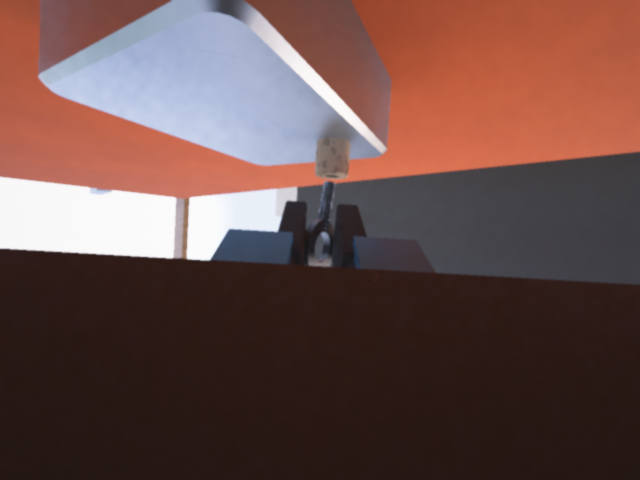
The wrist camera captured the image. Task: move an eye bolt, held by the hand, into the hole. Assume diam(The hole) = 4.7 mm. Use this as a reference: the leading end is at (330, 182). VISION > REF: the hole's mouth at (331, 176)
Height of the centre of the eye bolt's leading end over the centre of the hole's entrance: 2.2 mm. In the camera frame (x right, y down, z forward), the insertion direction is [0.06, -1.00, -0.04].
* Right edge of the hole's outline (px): (338, 176)
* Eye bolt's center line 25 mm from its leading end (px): (317, 260)
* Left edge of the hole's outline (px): (324, 175)
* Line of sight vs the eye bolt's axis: 74 deg
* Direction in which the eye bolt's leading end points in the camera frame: [0.16, -0.98, 0.08]
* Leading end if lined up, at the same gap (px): (331, 183)
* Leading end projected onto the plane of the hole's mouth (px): (330, 175)

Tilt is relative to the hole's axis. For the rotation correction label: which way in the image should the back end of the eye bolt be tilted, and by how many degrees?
Right, 6°

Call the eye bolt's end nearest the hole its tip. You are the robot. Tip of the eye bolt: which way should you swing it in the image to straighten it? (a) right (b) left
b

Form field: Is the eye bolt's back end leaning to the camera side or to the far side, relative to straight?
The back end leans 7° to the camera side.

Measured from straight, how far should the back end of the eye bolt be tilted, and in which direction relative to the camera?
7°, away from the camera
